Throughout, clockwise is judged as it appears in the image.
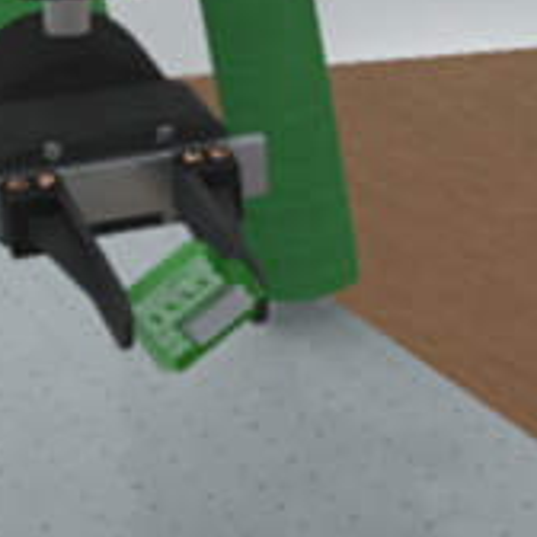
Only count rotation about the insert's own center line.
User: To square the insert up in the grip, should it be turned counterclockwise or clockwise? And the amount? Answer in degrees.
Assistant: Clockwise, 28°
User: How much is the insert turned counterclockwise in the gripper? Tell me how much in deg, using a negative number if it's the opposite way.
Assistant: 28
